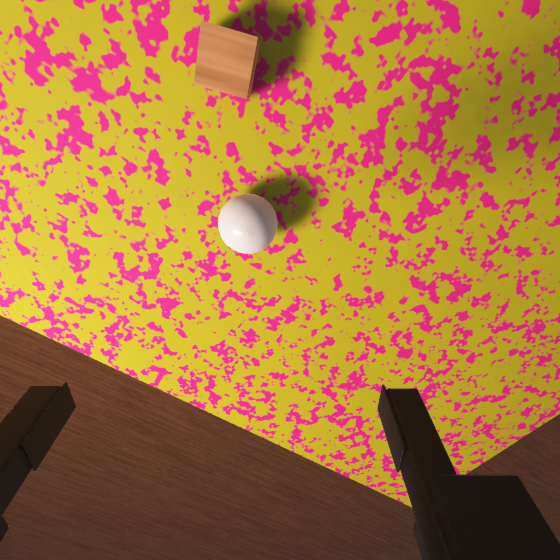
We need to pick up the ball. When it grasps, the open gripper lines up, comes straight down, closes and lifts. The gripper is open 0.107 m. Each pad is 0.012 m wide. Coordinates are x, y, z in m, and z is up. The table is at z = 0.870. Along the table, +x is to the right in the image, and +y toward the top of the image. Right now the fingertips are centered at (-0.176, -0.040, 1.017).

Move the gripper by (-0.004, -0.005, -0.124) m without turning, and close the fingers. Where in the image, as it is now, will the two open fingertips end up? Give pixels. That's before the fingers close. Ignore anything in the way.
(163, 257) and (326, 258)

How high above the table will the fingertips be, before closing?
0.024 m

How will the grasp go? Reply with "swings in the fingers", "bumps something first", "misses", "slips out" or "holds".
slips out

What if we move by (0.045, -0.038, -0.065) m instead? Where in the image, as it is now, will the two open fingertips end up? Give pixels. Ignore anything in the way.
(229, 355) and (421, 356)
